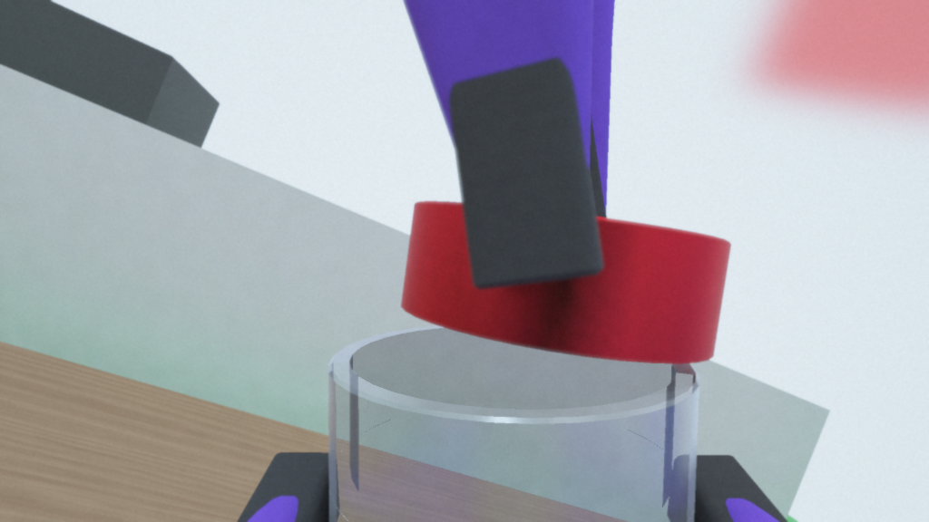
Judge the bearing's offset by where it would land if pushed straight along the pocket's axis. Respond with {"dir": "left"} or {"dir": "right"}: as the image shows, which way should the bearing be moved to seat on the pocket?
{"dir": "left"}

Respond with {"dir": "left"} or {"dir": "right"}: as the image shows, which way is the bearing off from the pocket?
{"dir": "right"}

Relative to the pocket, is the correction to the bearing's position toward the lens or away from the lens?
Toward the lens

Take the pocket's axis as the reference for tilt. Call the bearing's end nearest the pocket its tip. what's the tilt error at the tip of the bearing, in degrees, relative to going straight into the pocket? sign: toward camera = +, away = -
+2.1°

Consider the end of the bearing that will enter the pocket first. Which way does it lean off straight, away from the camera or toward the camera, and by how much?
Toward the camera, 2.1°

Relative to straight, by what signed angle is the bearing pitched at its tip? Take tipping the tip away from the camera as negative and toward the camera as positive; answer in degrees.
+2.1°

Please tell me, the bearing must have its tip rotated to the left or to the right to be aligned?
To the right.
